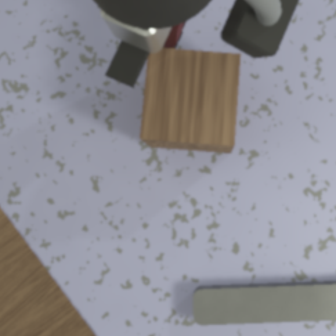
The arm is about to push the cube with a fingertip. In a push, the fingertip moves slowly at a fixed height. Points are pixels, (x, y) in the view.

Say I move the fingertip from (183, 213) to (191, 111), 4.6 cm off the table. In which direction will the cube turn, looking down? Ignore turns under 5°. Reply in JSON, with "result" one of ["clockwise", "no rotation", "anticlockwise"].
{"result": "no rotation"}
